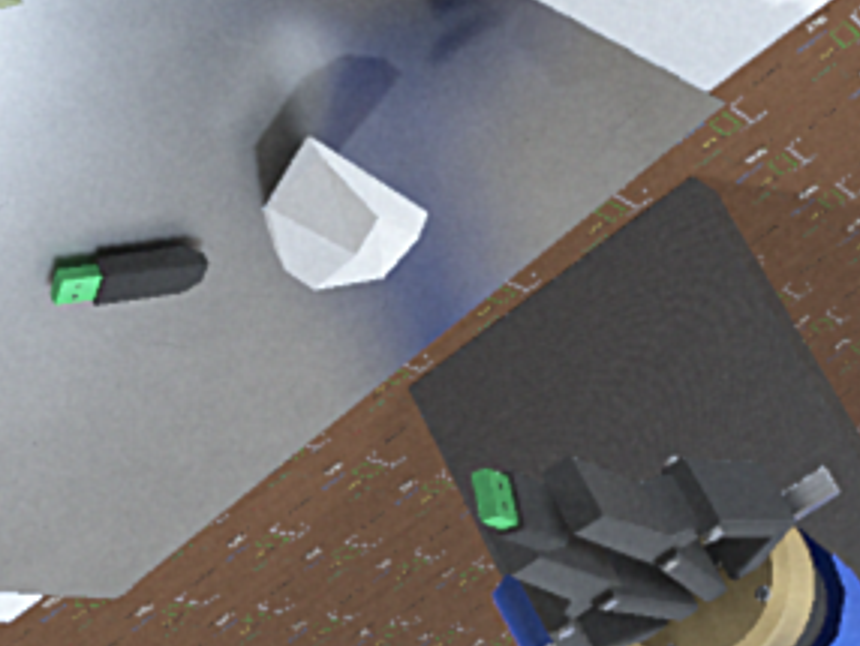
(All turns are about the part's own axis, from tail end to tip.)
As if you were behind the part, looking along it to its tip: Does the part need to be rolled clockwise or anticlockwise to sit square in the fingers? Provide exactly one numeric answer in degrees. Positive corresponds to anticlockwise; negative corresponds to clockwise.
-15.8
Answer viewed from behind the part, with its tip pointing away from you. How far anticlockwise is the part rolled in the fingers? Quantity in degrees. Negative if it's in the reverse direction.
15.8
